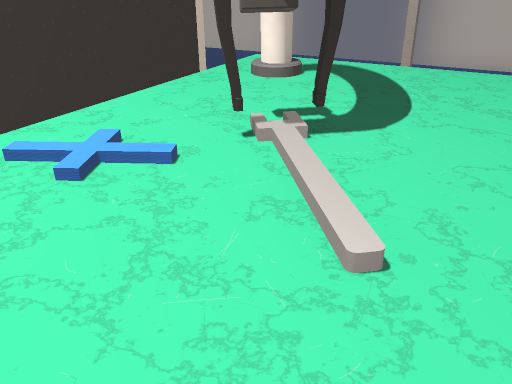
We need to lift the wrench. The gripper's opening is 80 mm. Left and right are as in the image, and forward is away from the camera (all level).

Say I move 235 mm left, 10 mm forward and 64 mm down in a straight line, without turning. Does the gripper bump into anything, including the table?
Yes.
